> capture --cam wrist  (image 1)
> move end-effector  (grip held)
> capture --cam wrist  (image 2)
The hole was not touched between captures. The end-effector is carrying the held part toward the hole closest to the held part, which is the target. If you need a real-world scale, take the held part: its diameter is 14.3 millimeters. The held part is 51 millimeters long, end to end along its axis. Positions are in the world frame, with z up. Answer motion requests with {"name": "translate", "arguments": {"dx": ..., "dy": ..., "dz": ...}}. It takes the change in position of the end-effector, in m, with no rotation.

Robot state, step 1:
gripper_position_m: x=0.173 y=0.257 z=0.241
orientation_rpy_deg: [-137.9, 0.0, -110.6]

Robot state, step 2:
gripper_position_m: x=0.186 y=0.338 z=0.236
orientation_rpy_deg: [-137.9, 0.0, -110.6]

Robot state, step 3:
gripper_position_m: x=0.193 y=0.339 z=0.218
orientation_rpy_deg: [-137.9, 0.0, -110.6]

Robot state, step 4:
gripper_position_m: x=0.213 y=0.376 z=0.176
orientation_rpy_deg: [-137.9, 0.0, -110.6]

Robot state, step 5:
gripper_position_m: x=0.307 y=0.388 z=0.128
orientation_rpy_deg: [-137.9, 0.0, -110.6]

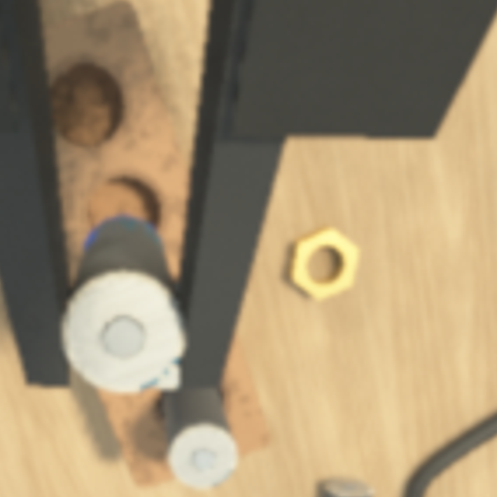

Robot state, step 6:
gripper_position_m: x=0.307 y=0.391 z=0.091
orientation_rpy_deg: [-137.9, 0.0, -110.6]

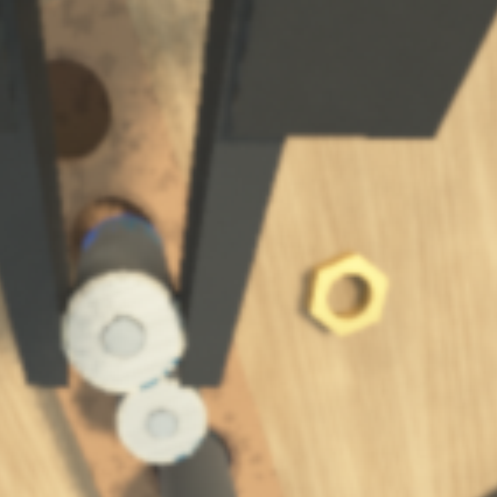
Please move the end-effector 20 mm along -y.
{"name": "translate", "arguments": {"dx": 0.000, "dy": -0.020, "dz": 0.000}}
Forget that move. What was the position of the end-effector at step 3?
x=0.193 y=0.339 z=0.218
